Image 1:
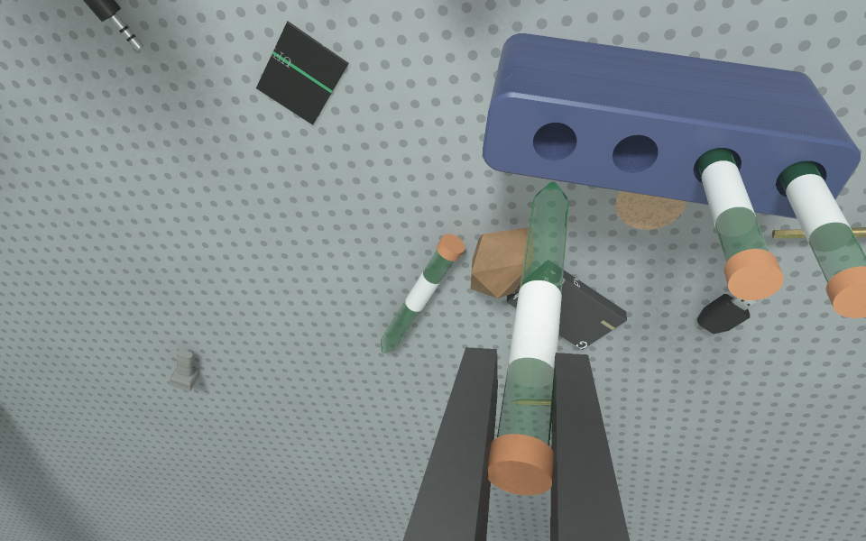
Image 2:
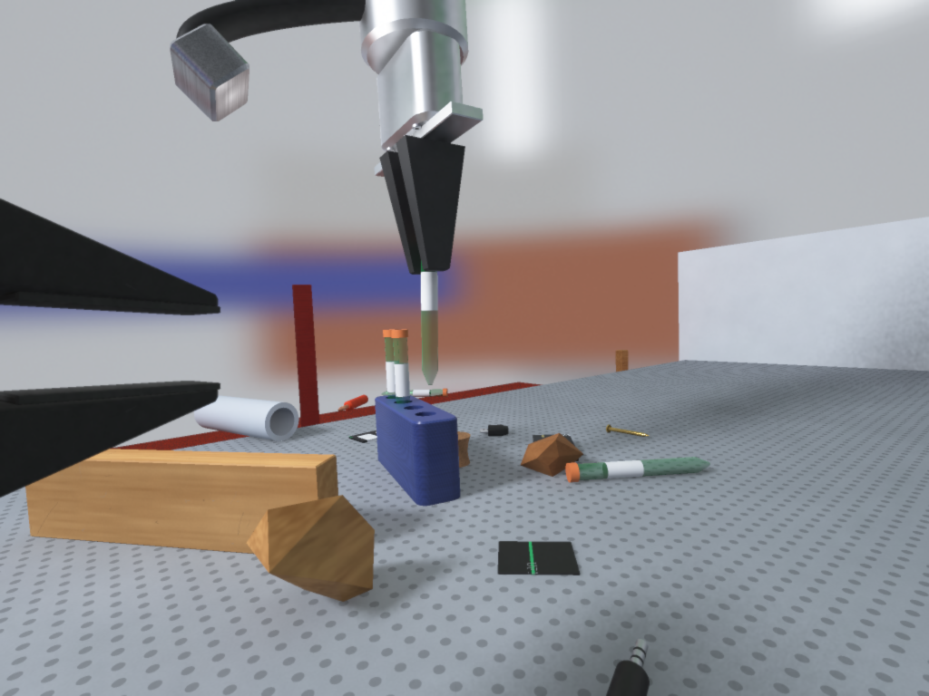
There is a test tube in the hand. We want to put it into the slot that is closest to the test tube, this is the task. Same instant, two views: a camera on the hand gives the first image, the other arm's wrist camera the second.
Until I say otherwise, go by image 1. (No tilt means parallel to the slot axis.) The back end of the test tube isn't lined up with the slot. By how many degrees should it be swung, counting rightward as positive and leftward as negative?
+2°

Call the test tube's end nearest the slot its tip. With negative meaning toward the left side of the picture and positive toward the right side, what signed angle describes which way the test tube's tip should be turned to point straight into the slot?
-2°

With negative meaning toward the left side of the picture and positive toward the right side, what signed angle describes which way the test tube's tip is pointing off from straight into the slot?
+2°

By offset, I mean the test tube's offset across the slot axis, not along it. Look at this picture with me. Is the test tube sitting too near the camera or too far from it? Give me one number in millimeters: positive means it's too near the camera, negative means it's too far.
-3.9 mm

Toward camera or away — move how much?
3.9 mm toward the camera.

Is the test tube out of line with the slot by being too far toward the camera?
No
